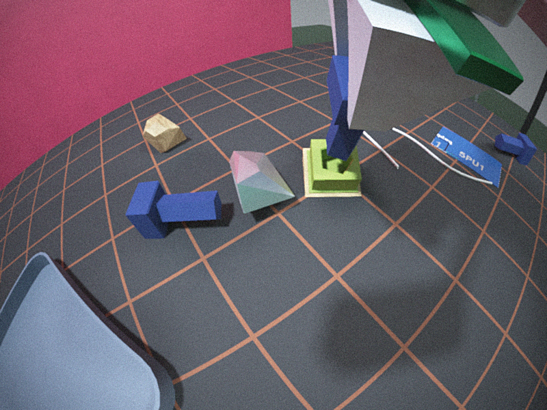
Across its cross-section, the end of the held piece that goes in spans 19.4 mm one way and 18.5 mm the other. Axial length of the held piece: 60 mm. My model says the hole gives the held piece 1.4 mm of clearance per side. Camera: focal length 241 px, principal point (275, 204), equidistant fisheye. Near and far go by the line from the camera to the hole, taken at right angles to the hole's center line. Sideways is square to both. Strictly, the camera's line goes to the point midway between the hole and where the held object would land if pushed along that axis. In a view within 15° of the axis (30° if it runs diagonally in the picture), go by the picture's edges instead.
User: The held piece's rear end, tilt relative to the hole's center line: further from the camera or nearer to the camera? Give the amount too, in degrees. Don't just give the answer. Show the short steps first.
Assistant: If it were straight, the held piece would be seen about 33° from end-on
It's seen about 35° from end-on
Its rear end leans 35 - 33 = 2° further from the camera, so its tip points nearer to the camera
So: further, 2 degrees
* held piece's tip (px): (339, 147)
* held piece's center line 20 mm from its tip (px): (347, 129)
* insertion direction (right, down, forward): [0.06, 0.30, 0.95]
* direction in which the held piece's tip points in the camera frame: [0.00, 0.30, 0.95]
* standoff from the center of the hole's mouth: 14.4 mm
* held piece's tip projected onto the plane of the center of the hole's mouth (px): (335, 158)
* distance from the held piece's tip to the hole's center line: 0.4 mm
